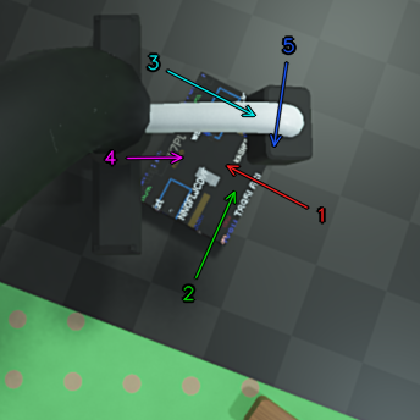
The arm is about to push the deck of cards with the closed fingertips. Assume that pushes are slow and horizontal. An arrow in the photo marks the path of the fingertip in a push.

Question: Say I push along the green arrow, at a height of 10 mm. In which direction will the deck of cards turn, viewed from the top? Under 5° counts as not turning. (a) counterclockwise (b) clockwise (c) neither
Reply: a
